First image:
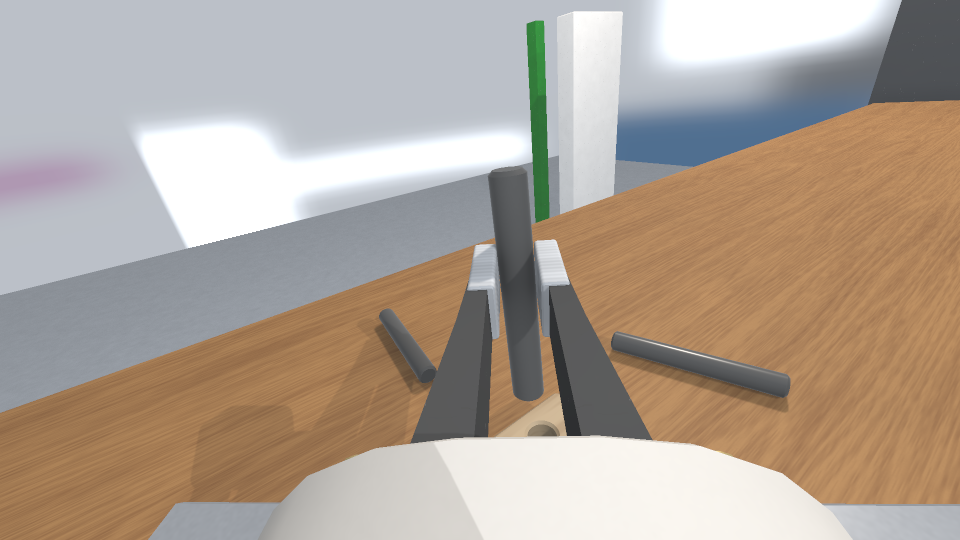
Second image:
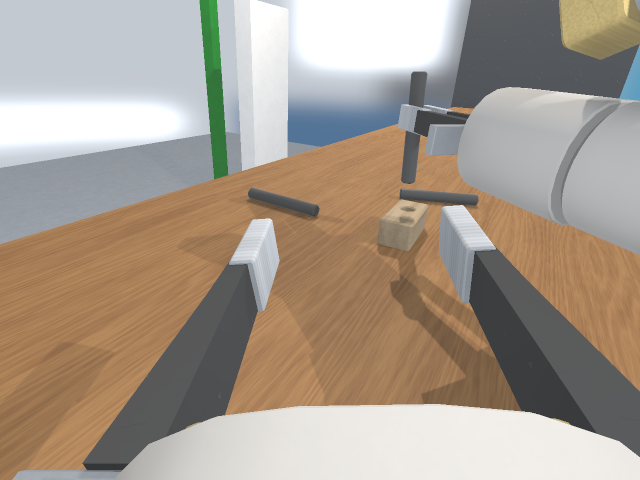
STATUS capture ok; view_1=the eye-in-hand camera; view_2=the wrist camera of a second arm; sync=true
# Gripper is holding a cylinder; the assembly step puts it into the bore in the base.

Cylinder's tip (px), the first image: (528, 392)
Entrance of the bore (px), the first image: (542, 434)
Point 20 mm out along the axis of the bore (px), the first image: (540, 399)
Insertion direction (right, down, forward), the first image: [0.11, 0.89, 0.44]
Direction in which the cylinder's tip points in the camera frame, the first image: [0.13, 0.91, 0.39]
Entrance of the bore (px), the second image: (407, 208)
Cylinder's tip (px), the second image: (407, 182)
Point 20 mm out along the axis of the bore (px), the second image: (411, 186)
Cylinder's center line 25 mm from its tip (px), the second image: (411, 152)
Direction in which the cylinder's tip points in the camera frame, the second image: [-0.01, 0.92, 0.39]
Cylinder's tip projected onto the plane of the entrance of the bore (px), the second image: (403, 209)
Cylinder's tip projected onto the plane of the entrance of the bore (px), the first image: (531, 436)
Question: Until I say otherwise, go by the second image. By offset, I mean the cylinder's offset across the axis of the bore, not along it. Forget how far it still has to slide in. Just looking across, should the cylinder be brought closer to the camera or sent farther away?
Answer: farther away
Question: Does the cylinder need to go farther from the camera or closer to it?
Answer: Farther from the camera, by 3.1 mm.
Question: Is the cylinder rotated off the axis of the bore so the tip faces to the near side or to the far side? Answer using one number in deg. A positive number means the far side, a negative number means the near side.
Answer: -1.7
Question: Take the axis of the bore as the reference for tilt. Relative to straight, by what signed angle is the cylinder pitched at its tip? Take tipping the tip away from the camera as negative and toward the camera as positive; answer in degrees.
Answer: +1.7°
